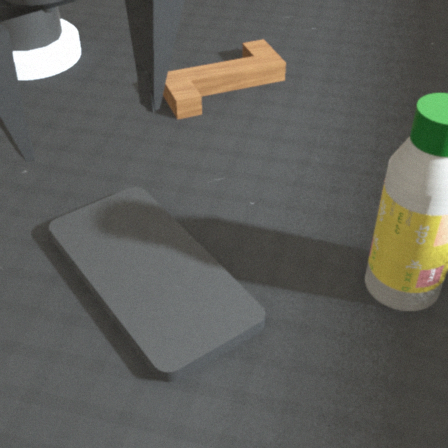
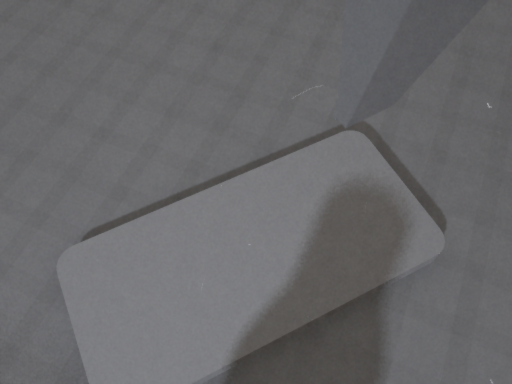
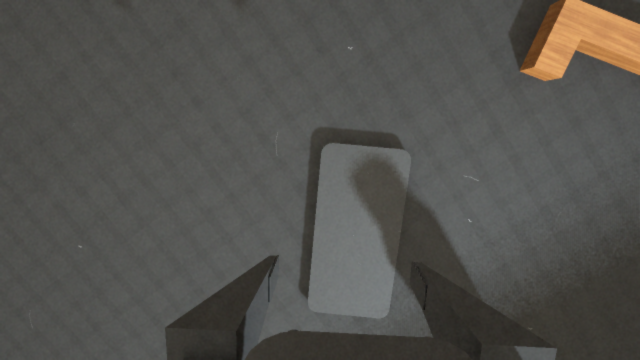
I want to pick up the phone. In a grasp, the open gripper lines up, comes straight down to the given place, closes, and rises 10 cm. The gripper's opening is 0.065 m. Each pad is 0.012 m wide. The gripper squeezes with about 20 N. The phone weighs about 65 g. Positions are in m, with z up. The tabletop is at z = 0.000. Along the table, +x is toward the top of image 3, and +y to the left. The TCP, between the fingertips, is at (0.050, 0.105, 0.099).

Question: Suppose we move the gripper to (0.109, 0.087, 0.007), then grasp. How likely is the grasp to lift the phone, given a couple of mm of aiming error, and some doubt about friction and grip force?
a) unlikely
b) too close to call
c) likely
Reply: a
